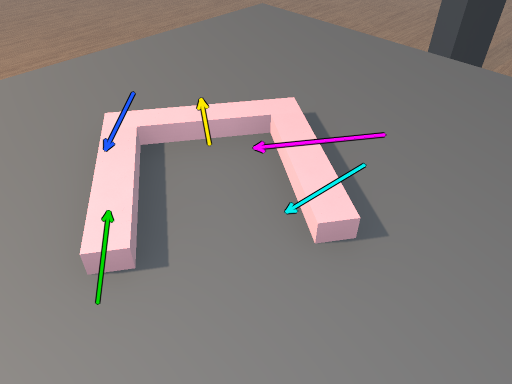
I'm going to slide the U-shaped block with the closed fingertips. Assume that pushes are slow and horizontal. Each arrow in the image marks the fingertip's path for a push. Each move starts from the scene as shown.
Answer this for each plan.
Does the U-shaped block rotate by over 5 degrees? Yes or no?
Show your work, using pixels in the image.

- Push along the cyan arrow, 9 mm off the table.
Center of mass: [210, 153]
Path: [364, 165] to [286, 211]
Looking along the push, its line passes 70 mm left of the center of mass.
Pushing on the left turns it clockwise.
Answer: Yes

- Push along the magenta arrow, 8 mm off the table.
Center of mass: [210, 153]
Path: [384, 134] to [255, 147]
The line of the push goes through the center of mass.
That leaves almost no lever to turn it.
Answer: No
